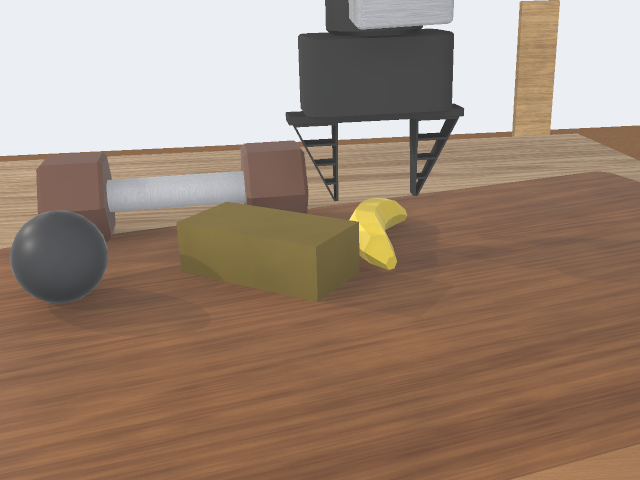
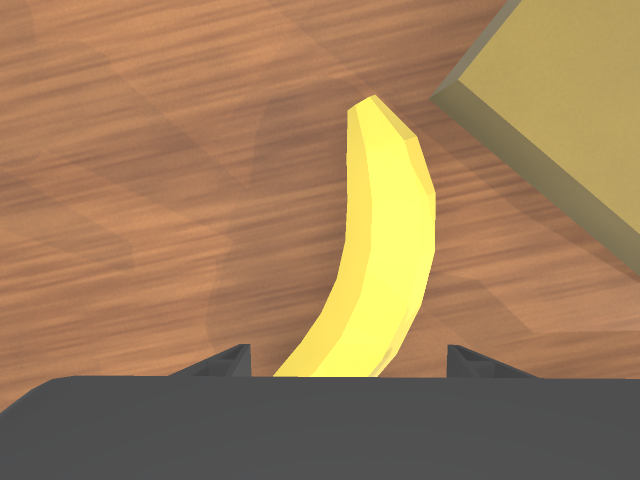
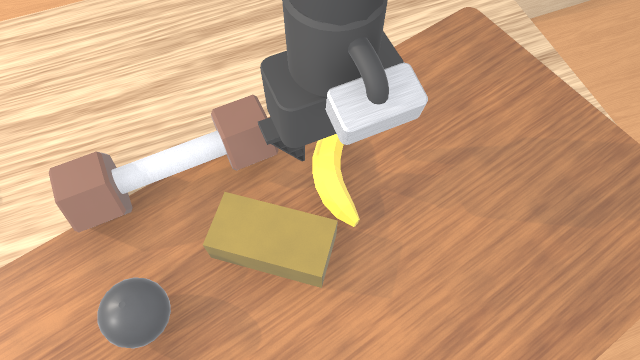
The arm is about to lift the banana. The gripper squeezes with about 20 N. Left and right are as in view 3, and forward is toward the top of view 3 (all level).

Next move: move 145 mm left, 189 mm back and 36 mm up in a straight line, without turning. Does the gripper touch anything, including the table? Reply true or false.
false
